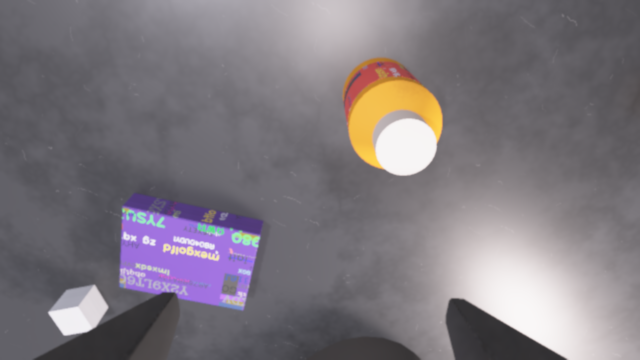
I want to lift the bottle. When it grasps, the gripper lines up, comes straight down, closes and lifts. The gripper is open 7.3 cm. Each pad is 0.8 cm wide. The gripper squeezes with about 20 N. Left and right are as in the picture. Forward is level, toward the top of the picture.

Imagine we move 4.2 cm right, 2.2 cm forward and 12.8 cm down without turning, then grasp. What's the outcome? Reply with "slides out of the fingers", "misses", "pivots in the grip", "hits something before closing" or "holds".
holds

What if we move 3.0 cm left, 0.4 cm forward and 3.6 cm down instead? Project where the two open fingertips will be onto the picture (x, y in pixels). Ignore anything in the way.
[124, 218] and [334, 223]
